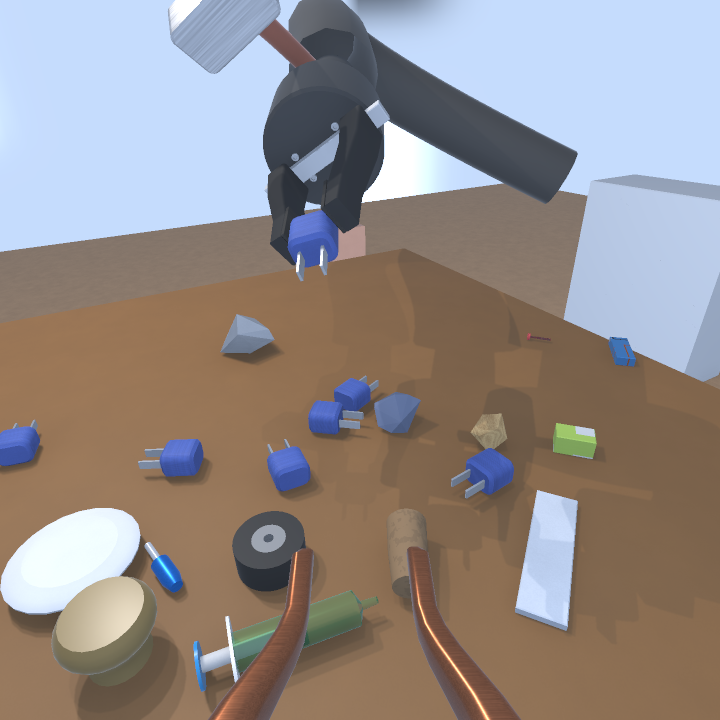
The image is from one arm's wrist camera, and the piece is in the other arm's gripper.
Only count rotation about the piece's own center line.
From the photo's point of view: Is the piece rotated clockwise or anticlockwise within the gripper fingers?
clockwise
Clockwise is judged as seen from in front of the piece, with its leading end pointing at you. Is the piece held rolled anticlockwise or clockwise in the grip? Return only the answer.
clockwise
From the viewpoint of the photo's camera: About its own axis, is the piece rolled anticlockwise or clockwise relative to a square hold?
clockwise
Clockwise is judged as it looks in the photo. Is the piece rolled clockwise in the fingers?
yes
